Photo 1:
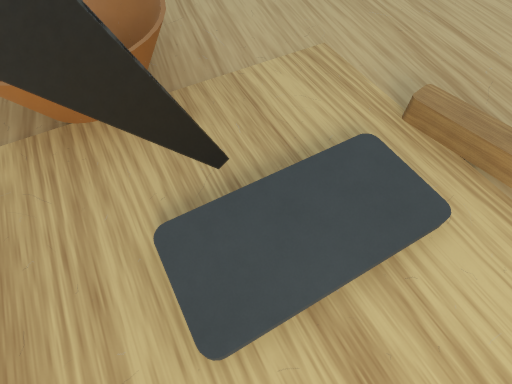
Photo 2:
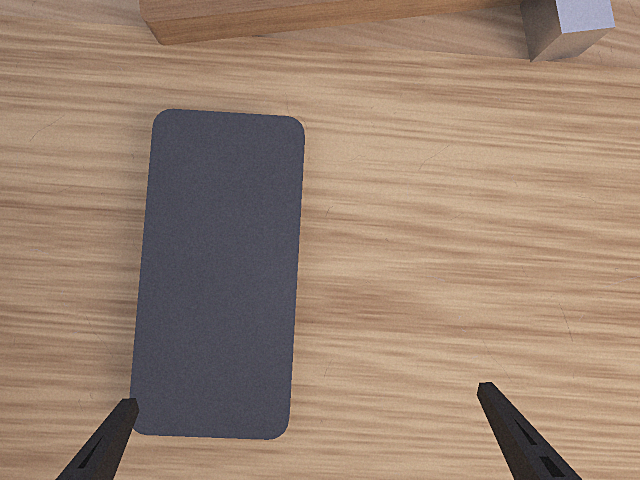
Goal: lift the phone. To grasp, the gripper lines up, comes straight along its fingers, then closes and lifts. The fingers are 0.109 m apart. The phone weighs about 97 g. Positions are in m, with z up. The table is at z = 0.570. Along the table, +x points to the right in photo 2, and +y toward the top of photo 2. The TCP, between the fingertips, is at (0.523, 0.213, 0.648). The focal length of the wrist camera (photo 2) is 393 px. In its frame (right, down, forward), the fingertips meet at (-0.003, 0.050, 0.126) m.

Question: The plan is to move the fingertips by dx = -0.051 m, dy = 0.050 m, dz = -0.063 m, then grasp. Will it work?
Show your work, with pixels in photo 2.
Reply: Open fingertips: (88, 253) and (315, 245)
Their height above the table: 0.016 m
Way in: clear.
Between the pads: nothing. They close 0.005 m short of it.
Answer: No.
